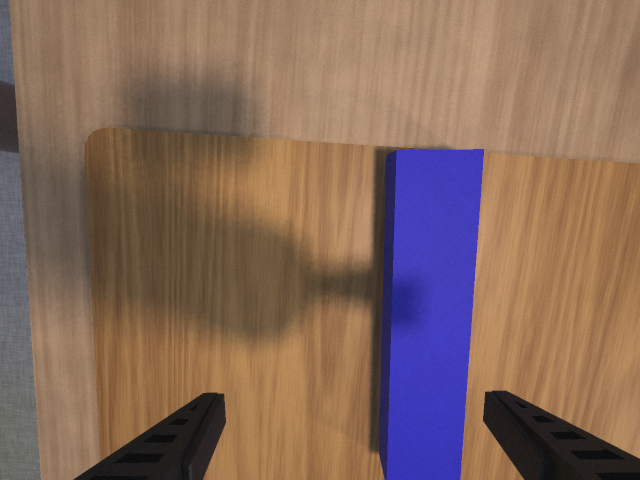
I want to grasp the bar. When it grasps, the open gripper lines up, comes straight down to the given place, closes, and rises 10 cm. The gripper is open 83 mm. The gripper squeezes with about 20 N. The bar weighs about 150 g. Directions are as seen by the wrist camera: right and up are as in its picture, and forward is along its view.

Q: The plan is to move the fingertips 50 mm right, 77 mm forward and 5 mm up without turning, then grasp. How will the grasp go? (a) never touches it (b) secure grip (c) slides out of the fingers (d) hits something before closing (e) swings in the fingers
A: b
